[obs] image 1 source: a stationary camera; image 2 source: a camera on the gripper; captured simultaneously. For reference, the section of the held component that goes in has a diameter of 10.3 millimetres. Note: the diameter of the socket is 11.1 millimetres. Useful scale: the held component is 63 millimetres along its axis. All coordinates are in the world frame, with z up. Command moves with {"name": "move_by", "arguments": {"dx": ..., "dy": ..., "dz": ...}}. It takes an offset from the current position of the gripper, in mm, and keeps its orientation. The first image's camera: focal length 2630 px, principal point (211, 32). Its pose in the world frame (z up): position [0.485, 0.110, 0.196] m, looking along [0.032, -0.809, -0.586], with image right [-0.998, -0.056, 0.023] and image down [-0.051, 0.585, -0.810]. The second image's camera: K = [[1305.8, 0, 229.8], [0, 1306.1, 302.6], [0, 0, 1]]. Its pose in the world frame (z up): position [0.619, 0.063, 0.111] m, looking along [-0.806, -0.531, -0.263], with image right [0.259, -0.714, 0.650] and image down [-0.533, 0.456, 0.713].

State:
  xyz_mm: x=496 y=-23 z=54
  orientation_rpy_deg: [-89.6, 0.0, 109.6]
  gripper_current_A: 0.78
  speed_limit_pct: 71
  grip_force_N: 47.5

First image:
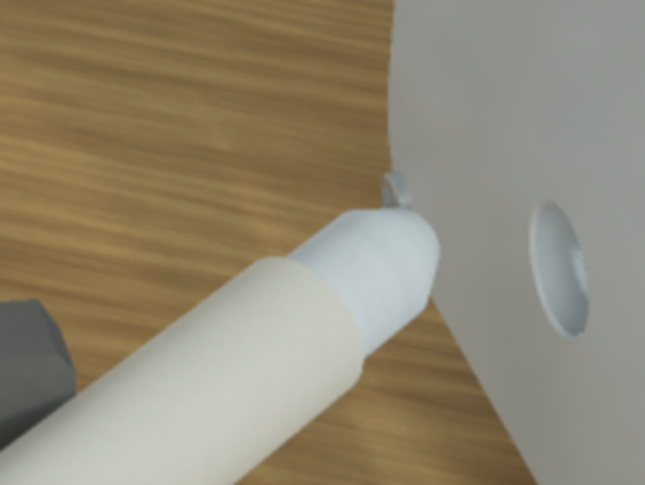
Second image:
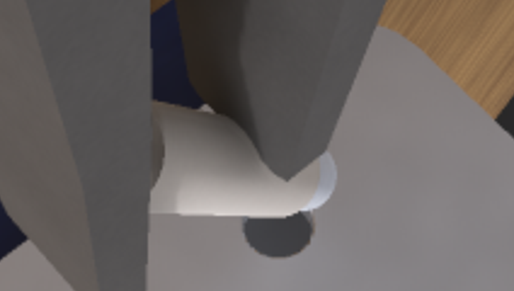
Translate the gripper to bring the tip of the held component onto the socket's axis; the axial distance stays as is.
{"name": "move_by", "arguments": {"dx": -2, "dy": 5, "dz": -1}}
